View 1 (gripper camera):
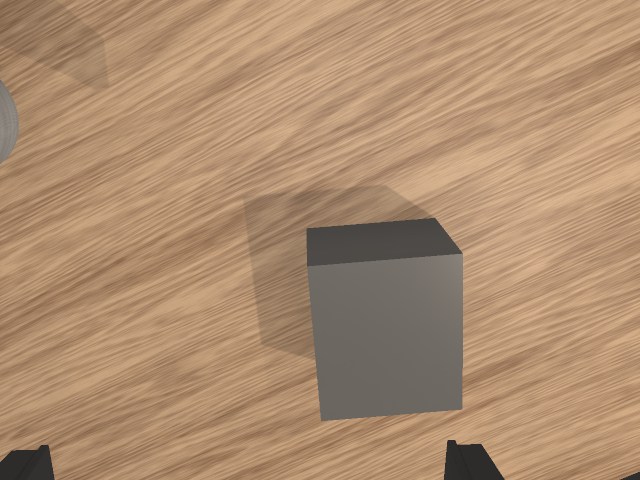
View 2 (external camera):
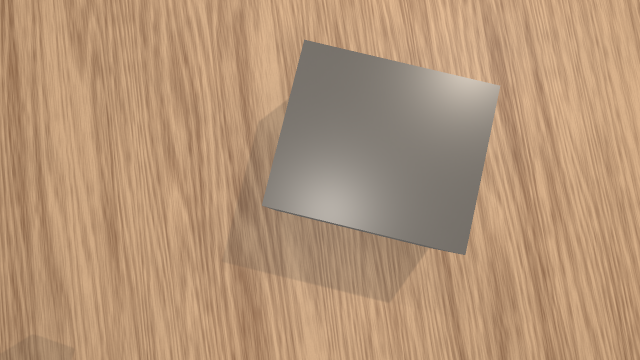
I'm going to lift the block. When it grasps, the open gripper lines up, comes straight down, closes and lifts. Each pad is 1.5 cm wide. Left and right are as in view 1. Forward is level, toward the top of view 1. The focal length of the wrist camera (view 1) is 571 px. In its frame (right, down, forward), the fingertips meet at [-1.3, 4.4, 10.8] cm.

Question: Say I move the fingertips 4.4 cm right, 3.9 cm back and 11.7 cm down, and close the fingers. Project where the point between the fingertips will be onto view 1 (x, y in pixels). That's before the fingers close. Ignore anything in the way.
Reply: [387, 347]

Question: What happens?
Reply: The fingers miss it, and close on air.
